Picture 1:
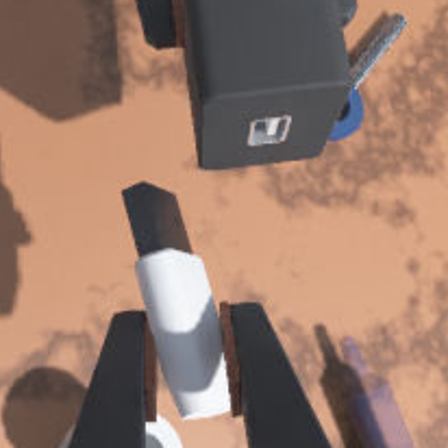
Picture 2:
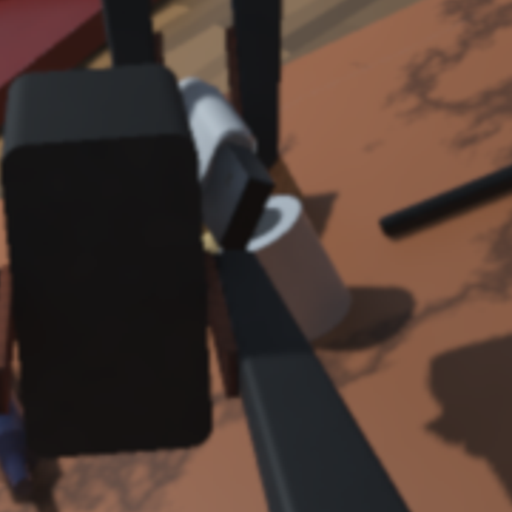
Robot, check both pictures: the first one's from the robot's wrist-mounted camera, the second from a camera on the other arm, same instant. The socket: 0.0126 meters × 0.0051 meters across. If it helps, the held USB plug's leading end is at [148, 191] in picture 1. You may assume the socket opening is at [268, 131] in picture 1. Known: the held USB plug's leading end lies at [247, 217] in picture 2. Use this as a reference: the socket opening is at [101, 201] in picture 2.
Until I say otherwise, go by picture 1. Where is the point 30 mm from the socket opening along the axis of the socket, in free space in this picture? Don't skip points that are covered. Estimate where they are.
[298, 319]

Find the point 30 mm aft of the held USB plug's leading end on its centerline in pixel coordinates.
[199, 371]

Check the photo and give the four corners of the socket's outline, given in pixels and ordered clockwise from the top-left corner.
[255, 121], [288, 117], [281, 140], [251, 144]

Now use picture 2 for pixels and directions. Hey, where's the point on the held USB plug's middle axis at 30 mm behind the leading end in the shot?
[192, 128]

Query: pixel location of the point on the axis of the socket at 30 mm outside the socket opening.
[96, 122]

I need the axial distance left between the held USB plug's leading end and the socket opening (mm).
5.9 mm

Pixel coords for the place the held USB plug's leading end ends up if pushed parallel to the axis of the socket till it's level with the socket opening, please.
[253, 235]

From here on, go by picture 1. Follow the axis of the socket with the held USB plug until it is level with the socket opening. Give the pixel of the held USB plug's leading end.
[144, 157]

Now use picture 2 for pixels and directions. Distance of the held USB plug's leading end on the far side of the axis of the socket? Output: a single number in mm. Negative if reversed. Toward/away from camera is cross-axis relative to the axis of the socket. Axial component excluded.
9.6

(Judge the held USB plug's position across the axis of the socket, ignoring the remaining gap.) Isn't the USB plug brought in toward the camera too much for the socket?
No

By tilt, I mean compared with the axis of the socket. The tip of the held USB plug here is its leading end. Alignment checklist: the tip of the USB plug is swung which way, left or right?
right

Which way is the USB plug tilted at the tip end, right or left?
Right

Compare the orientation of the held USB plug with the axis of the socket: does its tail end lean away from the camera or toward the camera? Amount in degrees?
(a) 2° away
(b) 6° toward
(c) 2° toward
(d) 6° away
b

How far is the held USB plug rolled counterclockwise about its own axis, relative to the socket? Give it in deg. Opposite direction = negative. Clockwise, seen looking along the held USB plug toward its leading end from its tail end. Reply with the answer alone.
24

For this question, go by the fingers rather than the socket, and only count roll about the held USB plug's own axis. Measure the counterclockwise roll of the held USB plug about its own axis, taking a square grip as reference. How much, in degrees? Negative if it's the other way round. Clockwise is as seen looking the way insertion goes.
25

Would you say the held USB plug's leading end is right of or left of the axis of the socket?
Right

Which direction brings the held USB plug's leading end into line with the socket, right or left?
Left

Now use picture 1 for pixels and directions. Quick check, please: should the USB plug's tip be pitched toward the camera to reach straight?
Yes

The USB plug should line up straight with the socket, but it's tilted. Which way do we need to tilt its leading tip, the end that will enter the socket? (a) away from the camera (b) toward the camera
b

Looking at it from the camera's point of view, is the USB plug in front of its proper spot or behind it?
behind

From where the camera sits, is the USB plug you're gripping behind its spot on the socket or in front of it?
Behind

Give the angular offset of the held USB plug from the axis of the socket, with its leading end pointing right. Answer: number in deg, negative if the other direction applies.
-9
